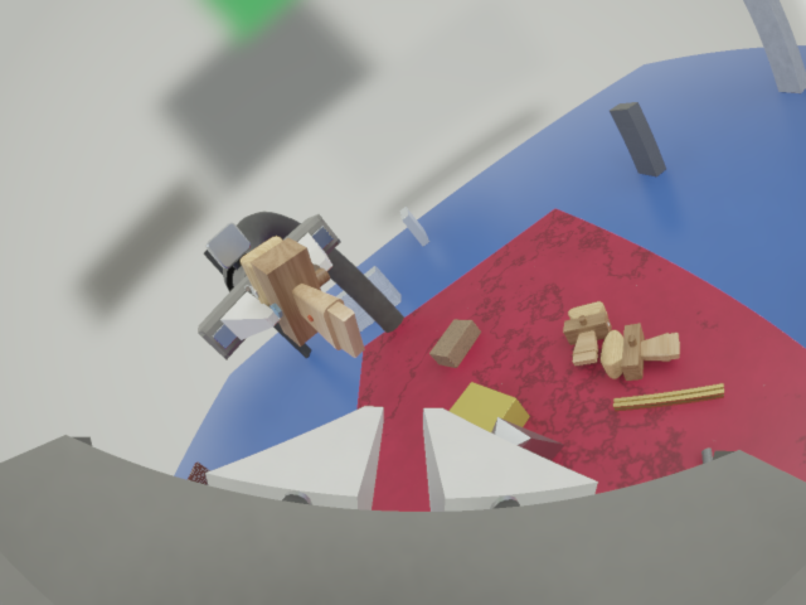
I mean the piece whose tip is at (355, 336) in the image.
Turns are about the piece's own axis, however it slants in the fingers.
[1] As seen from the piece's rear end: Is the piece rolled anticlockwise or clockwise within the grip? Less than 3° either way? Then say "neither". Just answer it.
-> anticlockwise
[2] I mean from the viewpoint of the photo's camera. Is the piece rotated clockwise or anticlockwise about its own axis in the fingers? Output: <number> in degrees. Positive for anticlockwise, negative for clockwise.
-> -12
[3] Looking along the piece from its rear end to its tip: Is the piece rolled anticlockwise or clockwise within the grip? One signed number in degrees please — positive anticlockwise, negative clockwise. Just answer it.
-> 12
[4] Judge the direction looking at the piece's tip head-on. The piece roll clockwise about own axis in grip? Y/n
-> yes
